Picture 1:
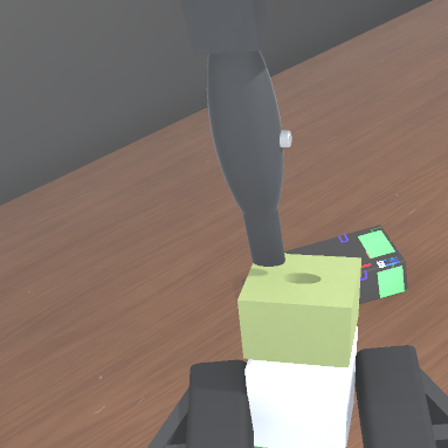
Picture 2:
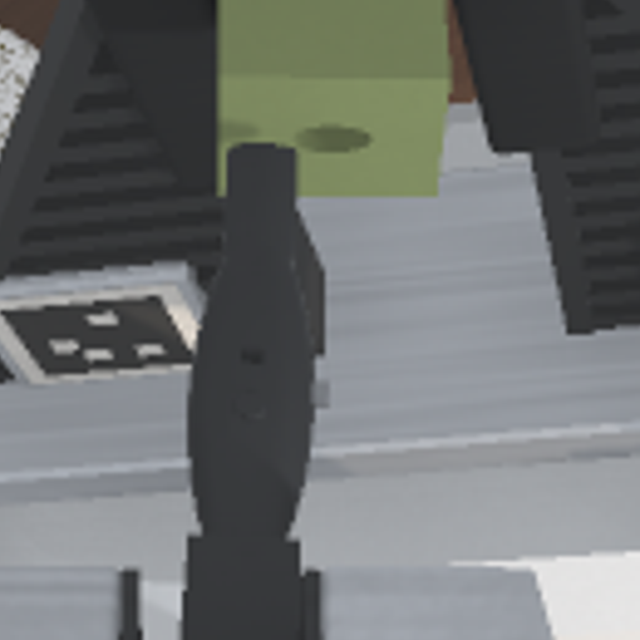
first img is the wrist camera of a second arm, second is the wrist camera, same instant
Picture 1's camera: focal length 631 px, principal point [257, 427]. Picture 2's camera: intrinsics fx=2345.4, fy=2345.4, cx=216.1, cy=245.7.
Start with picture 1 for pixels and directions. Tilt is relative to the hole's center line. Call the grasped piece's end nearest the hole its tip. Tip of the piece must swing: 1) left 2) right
1

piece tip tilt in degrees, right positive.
4.6

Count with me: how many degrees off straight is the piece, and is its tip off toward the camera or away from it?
9.2 degrees, away from the camera.

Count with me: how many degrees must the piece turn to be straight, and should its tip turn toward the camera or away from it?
9.2 degrees, toward the camera.

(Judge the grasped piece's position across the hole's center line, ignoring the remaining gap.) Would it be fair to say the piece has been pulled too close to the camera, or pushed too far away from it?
pushed

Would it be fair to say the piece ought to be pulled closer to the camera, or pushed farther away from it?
pulled

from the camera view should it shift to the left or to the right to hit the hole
to the right

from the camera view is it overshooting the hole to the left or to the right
to the left
